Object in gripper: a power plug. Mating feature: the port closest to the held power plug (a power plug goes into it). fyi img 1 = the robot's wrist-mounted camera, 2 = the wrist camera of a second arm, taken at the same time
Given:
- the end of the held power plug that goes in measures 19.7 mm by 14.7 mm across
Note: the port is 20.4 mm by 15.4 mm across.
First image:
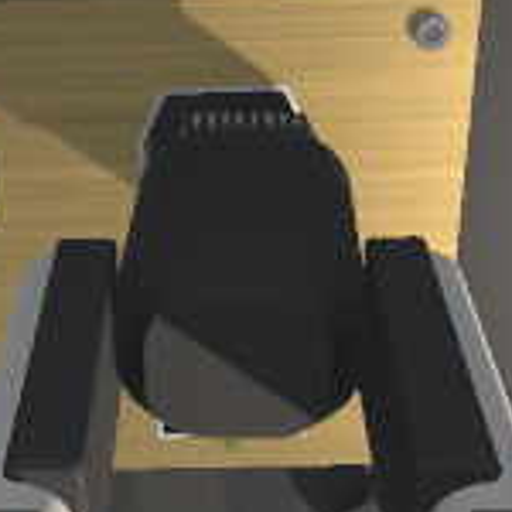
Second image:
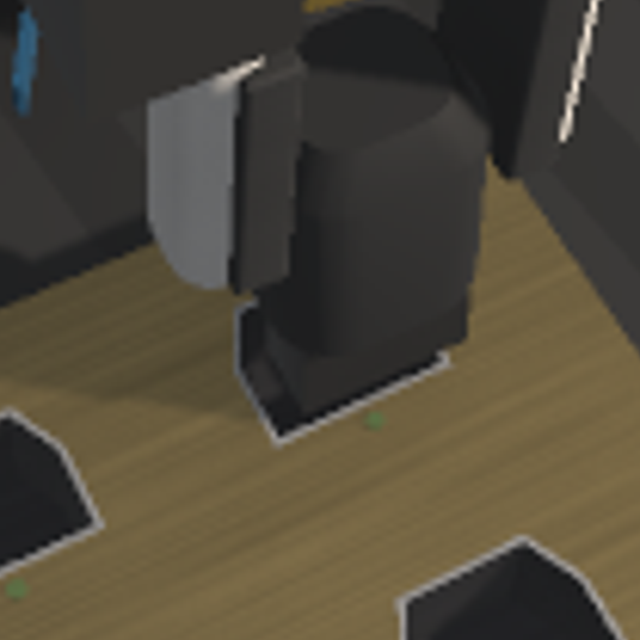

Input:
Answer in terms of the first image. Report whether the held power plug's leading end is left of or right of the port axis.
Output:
right
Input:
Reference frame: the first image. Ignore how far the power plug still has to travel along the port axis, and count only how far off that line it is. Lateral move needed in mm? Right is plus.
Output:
-2.5 mm
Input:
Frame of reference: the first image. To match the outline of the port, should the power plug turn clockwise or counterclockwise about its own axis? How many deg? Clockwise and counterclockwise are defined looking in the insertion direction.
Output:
1° counterclockwise
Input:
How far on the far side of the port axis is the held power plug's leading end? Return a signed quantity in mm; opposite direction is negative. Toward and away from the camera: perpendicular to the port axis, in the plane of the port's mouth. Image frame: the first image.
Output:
1.0
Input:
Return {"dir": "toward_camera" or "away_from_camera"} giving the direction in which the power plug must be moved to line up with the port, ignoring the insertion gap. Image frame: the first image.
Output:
{"dir": "toward_camera"}
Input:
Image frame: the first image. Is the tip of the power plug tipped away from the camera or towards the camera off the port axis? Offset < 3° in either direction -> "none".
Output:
none
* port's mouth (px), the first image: (225, 150)
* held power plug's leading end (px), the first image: (246, 169)
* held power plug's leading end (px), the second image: (354, 323)
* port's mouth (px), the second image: (328, 342)
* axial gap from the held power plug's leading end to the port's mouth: 3.7 mm
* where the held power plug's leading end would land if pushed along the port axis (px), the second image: (352, 340)
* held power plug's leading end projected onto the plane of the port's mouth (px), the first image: (245, 157)
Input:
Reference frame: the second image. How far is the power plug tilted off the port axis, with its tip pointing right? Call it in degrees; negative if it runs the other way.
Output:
3
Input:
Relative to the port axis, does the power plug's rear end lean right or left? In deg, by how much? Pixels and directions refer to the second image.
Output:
3° left
